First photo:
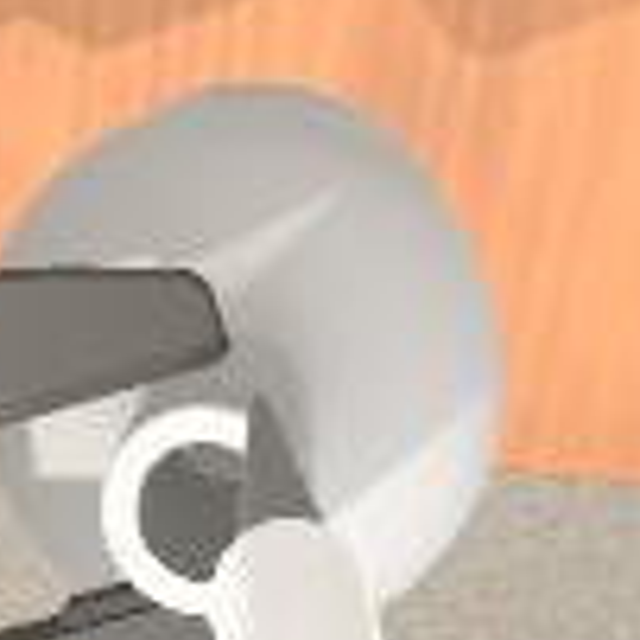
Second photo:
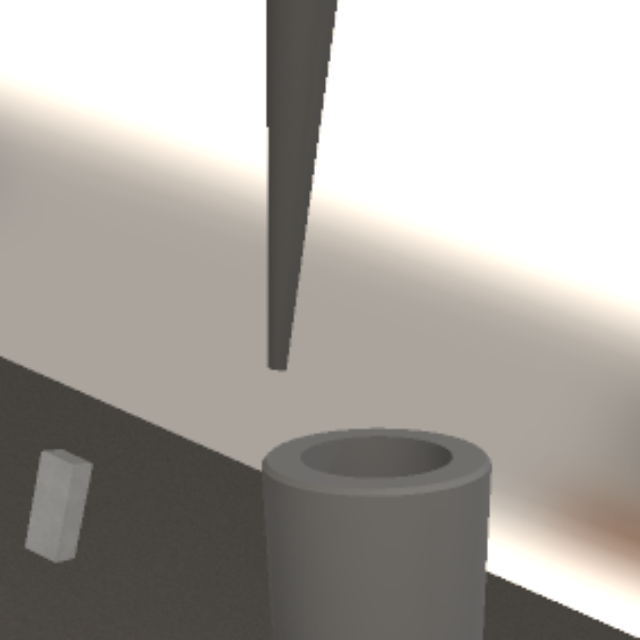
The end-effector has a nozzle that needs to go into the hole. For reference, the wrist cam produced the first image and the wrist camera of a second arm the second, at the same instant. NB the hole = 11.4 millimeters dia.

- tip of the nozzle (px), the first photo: (259, 402)
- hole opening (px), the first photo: (205, 513)
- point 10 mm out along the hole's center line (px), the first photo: (198, 540)
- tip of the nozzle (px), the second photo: (277, 368)
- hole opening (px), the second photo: (376, 455)
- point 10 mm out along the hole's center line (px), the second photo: (375, 313)
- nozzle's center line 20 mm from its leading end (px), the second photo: (297, 70)
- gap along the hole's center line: 4.9 mm
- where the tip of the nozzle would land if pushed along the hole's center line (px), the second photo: (280, 431)
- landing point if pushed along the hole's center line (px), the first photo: (261, 392)

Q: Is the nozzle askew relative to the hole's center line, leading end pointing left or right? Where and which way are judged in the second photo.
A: left

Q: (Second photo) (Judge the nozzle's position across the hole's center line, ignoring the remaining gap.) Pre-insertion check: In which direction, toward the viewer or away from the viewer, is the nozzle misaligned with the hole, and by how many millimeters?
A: Away from the viewer, 7.7 mm

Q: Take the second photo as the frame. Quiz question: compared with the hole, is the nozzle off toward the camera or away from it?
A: Away from it

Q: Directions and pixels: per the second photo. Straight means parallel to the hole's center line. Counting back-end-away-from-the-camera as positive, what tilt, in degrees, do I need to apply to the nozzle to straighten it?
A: -2 degrees

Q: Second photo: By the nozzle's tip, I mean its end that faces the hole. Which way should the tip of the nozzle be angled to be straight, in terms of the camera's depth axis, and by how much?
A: Away from the camera, 2°

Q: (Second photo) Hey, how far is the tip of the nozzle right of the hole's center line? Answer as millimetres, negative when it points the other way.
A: -7.4

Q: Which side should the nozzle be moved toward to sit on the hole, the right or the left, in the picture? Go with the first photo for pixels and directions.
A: left

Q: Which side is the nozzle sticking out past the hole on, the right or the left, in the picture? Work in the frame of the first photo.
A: right
